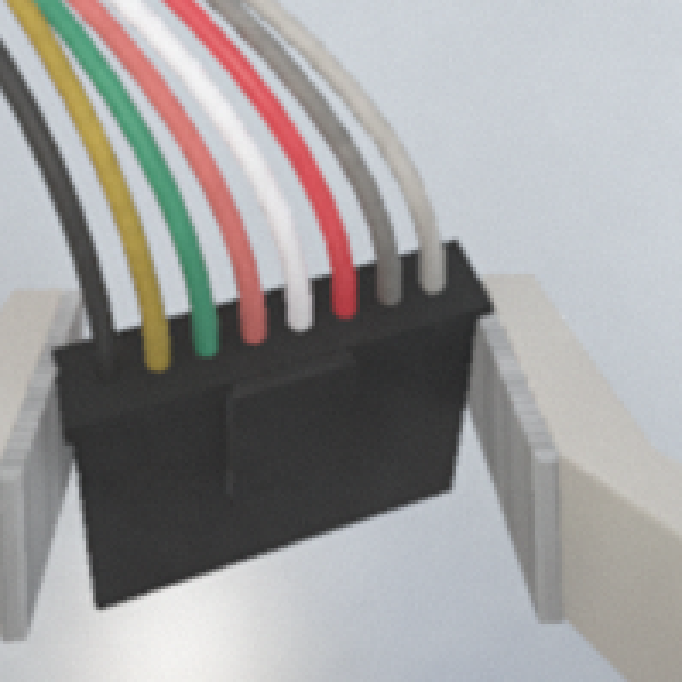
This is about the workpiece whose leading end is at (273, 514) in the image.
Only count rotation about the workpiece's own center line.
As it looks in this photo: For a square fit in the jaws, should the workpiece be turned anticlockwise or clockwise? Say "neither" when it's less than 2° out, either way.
clockwise

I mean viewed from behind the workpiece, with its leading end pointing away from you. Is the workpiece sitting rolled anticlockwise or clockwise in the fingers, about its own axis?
anticlockwise

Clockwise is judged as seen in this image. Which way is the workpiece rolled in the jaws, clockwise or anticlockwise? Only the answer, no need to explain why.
anticlockwise

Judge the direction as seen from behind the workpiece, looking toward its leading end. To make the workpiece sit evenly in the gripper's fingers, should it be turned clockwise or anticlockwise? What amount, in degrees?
15.9° clockwise
